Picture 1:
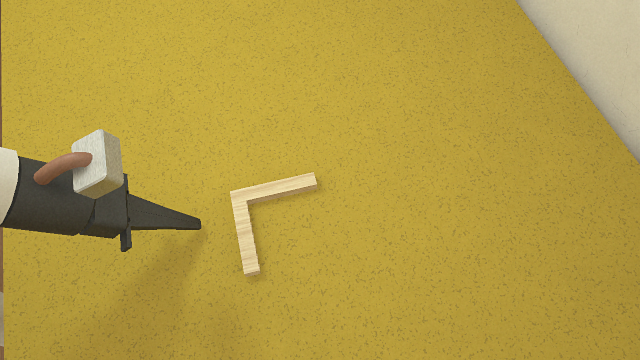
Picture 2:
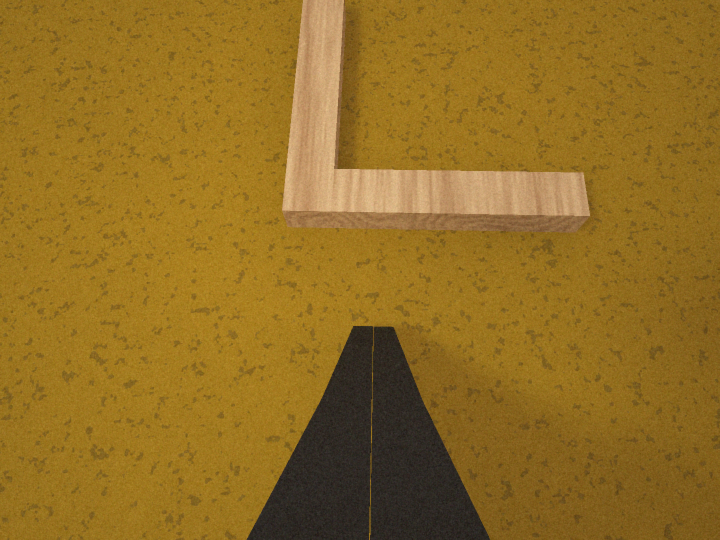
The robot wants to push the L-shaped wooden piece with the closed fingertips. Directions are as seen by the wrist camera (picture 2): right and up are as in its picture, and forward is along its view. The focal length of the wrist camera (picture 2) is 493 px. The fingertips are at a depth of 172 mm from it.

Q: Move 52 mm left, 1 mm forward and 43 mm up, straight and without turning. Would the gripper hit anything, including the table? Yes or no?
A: No

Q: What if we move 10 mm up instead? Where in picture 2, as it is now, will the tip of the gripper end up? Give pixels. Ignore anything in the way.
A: (373, 303)
